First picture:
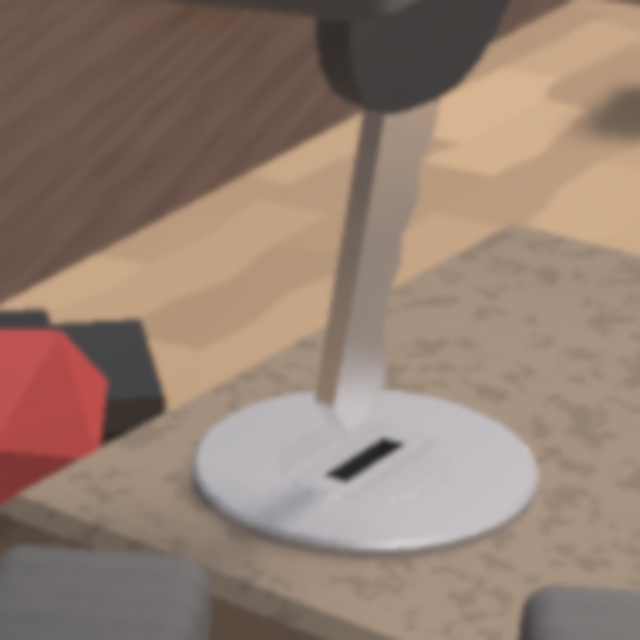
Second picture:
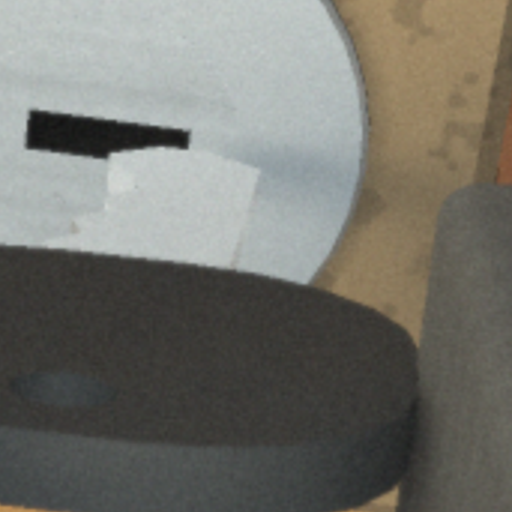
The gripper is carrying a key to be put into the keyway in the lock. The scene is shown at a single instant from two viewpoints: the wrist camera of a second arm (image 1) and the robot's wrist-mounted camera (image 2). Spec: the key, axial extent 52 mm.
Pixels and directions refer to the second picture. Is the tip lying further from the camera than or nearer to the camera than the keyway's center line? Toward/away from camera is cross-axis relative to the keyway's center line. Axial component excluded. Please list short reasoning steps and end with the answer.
The second picture: tip at (182, 166), keyway at (107, 139)
The first picture: tip at (346, 421), keyway at (365, 460)
Let g be the gap along the axis, d the offset away from the second picture's camera, and s the offset to the right in the second picture
s ≈ 4.4 mm
In the second picture it looks 0.6 mm out along the axis: 0.31 g + 0.95 d - 0.05 s = 0.6
In the first picture it looks 3.0 mm out along the axis: 0.89 g + 0.25 d - 0.37 s = 3.0
Solving: g = 5.5 mm, d = -0.9 mm
Answer: nearer
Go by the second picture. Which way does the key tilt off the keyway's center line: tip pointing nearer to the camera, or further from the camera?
further
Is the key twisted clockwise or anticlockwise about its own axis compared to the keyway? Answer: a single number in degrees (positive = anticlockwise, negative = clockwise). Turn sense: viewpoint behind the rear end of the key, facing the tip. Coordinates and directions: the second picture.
+3
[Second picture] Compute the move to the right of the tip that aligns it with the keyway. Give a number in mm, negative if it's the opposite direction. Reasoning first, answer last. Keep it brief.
Tip at (182, 166), keyway at (107, 139)
Gap along the axis ≈ 5.5 mm
Pushed straight in, it lands at (186, 136)
Its miss has a component of 77.2 px to the right
Scale that way ≈ 17.75 px/mm
Offset = 77.2 / 17.75 = 4.3 mm
Answer: -4.3
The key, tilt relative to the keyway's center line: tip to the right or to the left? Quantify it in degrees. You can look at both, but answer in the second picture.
right, 4 degrees
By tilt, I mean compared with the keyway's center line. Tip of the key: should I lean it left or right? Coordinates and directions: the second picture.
Left.
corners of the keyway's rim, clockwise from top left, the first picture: (322, 475), (383, 437), (406, 444), (346, 484)
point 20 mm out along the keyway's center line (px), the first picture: (375, 232)
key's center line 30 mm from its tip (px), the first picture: (412, 53)
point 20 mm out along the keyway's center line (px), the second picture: (80, 262)
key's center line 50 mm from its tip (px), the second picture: (48, 452)
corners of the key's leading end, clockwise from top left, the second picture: (160, 147), (208, 152), (204, 185), (157, 180)
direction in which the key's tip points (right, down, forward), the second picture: [0.17, -0.26, 0.95]
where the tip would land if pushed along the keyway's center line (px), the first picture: (343, 481)
